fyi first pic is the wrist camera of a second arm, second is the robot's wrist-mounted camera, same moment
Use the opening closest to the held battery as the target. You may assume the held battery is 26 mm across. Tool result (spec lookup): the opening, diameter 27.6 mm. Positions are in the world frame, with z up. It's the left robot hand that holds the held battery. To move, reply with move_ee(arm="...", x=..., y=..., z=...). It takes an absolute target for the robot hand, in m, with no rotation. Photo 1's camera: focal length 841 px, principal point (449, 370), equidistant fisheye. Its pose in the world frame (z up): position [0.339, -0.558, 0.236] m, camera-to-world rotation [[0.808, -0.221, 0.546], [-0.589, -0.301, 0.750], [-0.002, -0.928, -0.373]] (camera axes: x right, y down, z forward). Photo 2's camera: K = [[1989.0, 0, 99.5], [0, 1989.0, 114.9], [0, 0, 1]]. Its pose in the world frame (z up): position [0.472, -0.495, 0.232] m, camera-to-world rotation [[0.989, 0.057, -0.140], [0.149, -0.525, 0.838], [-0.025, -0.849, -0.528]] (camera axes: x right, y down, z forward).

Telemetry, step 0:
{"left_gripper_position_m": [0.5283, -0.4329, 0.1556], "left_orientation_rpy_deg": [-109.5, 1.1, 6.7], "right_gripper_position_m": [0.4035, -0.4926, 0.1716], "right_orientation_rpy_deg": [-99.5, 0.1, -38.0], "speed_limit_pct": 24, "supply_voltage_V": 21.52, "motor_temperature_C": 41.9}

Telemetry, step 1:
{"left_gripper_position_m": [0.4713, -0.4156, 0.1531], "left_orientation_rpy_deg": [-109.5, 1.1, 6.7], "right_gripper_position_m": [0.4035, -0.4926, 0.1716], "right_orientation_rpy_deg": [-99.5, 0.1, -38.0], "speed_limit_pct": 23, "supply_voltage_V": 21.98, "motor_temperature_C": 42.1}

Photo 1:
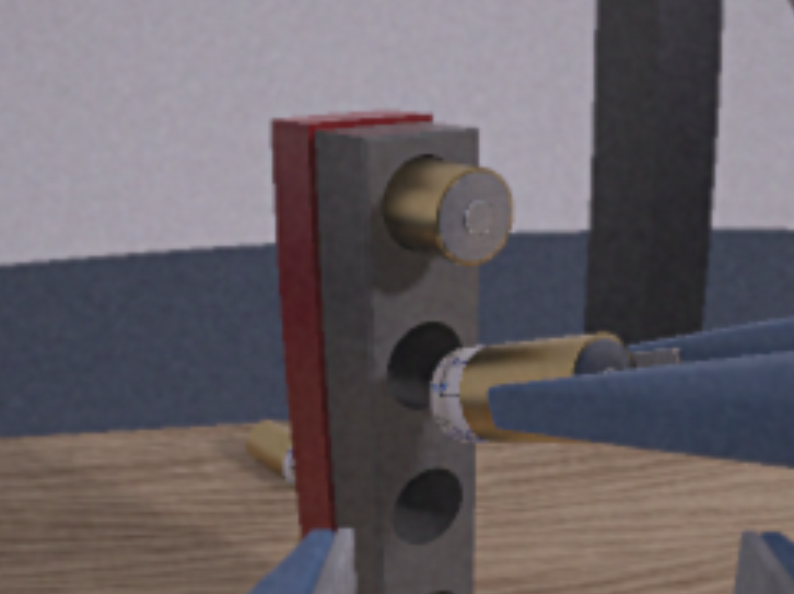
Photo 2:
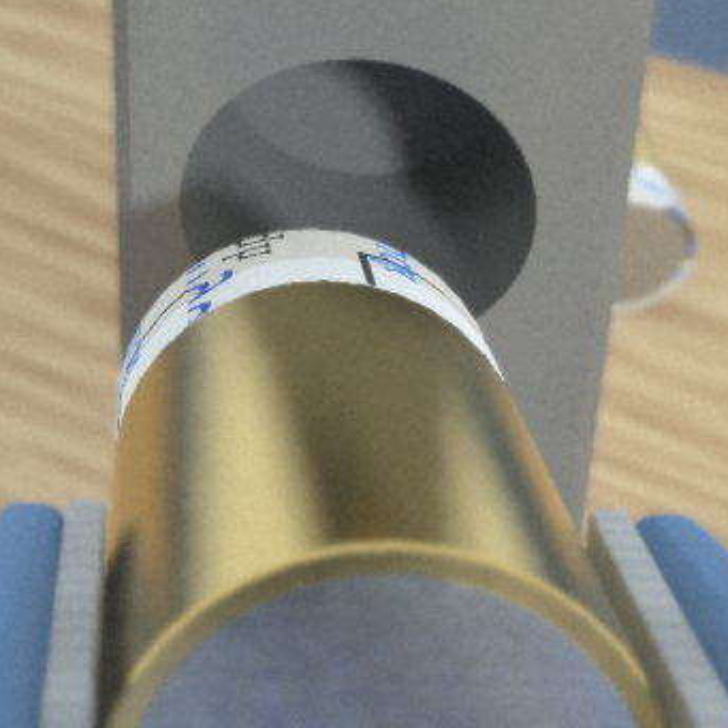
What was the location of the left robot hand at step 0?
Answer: [0.5283, -0.4329, 0.1556]

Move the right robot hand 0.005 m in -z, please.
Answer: move_ee(arm="right", x=0.4035, y=-0.4926, z=0.1666)

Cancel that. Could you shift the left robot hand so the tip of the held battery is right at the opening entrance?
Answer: move_ee(arm="left", x=0.4737, y=-0.3926, z=0.1540)

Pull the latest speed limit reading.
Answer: 23%
